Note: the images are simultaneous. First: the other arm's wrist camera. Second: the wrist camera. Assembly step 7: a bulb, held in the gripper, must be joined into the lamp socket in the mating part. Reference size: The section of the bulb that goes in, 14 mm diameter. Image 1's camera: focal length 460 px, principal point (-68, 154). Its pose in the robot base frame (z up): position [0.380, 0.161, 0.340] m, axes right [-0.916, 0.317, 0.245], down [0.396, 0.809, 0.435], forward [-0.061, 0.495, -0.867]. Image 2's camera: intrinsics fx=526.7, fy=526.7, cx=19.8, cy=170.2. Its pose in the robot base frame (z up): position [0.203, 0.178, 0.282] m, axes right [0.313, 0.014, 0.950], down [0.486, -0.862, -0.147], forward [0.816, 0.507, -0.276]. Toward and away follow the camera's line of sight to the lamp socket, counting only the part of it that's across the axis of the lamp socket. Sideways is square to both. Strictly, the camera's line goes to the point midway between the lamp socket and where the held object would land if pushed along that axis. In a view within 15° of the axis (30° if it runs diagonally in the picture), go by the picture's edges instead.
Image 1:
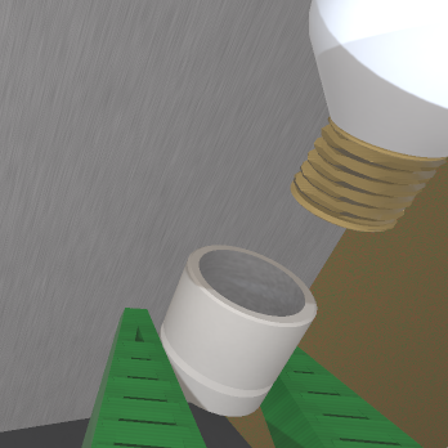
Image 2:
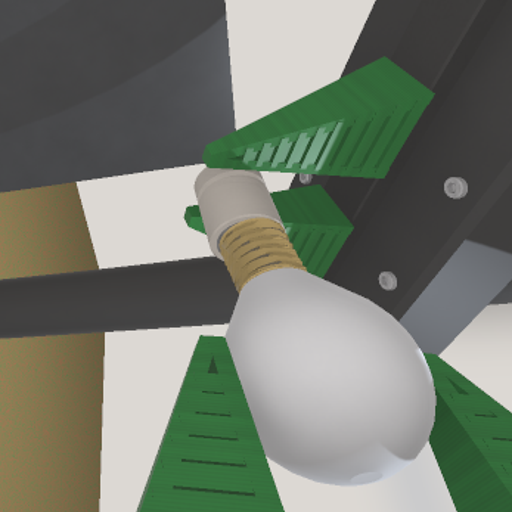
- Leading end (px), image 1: (338, 204)
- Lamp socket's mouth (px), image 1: (249, 280)
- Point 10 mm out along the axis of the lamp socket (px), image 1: (273, 231)
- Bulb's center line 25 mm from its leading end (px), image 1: (439, 56)
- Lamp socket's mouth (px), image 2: (247, 241)
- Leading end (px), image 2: (250, 238)
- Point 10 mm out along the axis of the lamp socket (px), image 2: (258, 272)
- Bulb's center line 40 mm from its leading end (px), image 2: (340, 423)
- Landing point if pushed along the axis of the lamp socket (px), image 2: (237, 201)
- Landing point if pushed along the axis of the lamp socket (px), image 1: (307, 260)
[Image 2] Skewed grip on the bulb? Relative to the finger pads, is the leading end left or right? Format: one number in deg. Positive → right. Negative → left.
-5.7
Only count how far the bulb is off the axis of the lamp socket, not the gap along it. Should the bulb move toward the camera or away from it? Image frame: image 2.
away
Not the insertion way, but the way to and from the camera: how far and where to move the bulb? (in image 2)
14.2 mm farther from the camera
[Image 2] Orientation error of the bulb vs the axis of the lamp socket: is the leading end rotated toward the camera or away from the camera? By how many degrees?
Toward, 3.2°
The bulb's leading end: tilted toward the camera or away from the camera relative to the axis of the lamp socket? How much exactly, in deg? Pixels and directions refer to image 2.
Toward, 3.2°
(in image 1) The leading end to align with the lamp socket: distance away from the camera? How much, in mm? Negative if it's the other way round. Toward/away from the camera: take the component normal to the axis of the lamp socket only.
-13.1
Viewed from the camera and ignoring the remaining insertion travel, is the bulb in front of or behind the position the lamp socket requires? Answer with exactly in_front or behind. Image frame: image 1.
behind
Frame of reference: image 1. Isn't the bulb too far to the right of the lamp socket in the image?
Yes
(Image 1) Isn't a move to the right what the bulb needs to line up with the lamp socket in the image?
No
